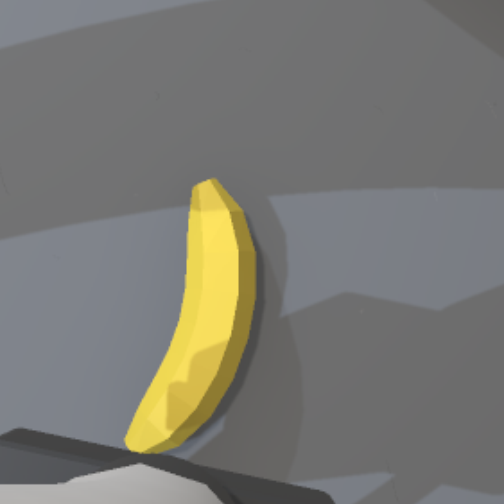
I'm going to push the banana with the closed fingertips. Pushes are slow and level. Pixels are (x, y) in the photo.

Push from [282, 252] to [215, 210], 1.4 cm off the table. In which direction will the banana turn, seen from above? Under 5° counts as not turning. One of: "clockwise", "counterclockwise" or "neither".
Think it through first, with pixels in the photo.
In the photo, it goes mostly left.
The center of mass is at [203, 326].
The push's line passes above the center of mass.
Pushing left, above the center of mass, turns it counterclockwise.
Answer: counterclockwise
